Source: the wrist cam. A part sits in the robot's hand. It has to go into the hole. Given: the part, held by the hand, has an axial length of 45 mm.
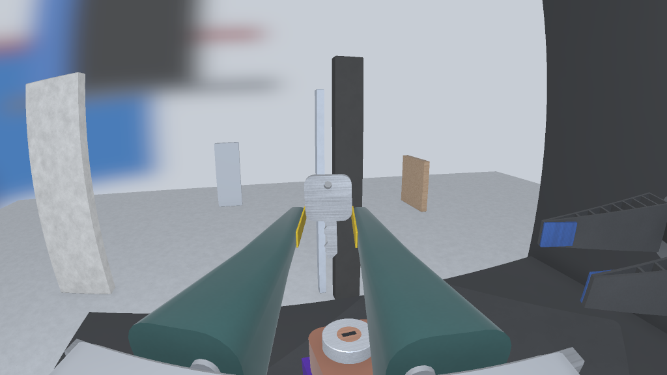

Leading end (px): [330, 257]
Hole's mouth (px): [349, 334]
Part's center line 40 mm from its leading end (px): [327, 184]
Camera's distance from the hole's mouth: 17.9 cm
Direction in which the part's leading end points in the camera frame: [0.03, 0.97, 0.24]
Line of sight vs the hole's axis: 50 deg
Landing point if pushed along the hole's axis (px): [331, 317]

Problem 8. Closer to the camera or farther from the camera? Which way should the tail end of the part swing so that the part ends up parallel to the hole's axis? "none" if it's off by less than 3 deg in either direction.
none

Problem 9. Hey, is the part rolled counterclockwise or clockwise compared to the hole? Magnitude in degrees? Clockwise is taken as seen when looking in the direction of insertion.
Unclear from this view: probably between 24 deg clockwise and 4 deg counterclockwise. A closer look or another angle would help.

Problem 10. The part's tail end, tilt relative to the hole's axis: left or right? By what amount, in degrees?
Left, 1 deg

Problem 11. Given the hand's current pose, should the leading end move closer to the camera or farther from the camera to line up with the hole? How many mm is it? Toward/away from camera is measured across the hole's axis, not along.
Closer, 15.2 mm
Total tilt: 2 deg
